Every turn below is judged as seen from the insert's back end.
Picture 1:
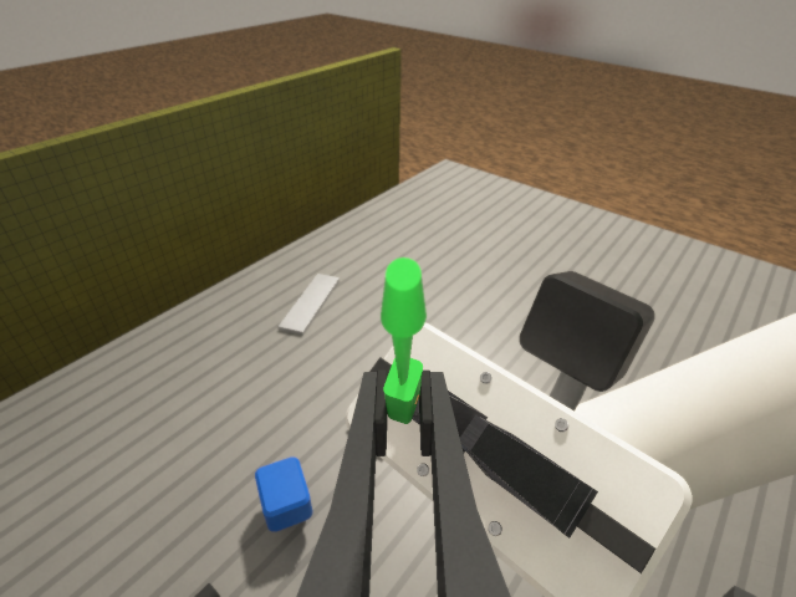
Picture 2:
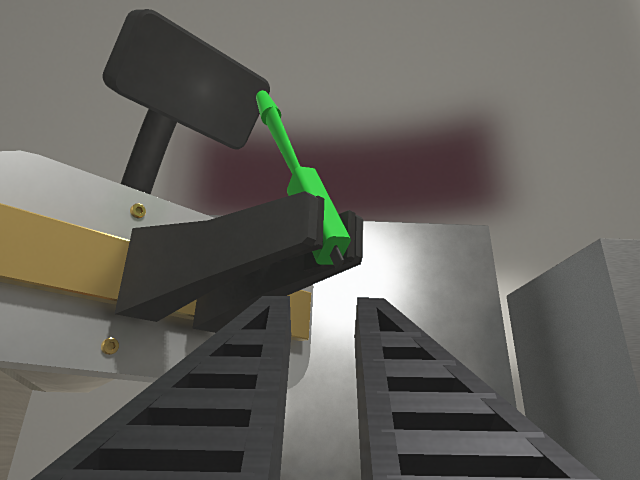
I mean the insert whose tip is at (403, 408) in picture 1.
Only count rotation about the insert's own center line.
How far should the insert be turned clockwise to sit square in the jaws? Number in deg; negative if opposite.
-19
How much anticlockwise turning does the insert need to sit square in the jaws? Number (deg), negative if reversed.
19
